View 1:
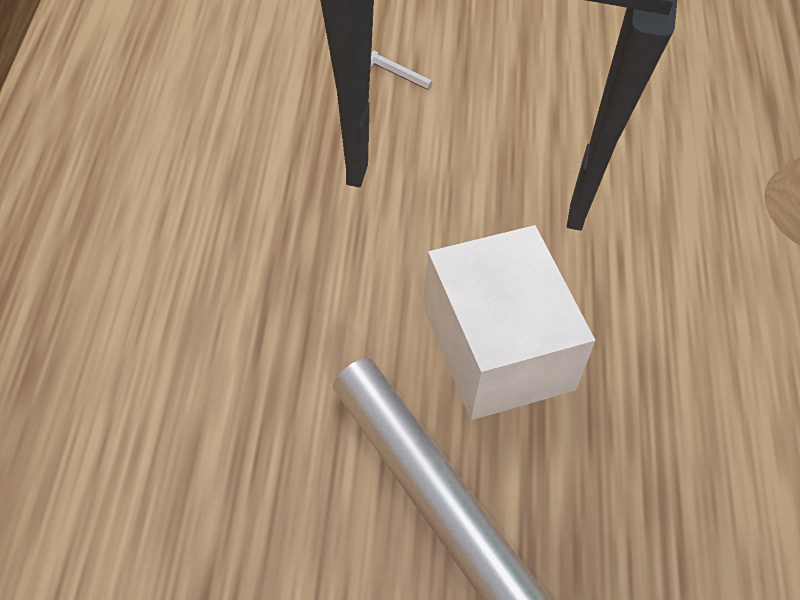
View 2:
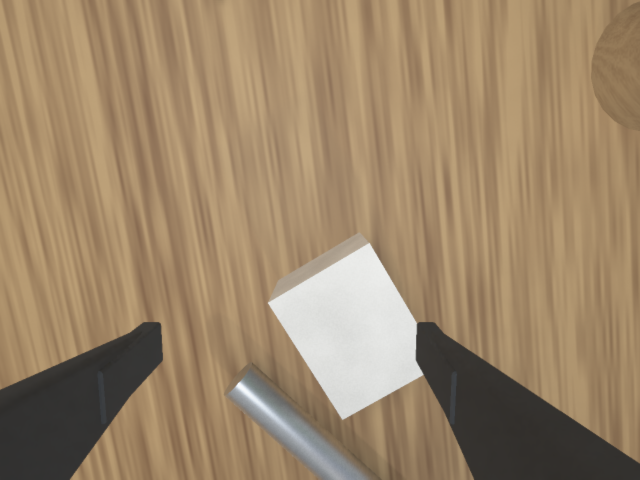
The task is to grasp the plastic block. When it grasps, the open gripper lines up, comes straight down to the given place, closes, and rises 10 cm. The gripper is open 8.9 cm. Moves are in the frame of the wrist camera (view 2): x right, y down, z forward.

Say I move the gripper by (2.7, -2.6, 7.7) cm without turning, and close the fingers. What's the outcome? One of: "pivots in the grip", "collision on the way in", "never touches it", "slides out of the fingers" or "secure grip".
slides out of the fingers
